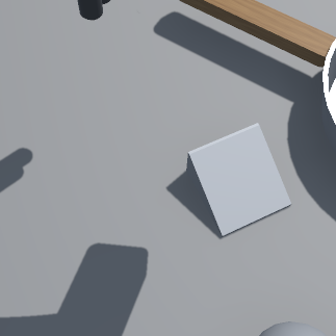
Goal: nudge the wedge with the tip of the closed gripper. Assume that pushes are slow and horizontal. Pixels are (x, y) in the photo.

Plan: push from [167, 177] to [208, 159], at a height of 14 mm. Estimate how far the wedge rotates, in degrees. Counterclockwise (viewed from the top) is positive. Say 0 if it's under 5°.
-26
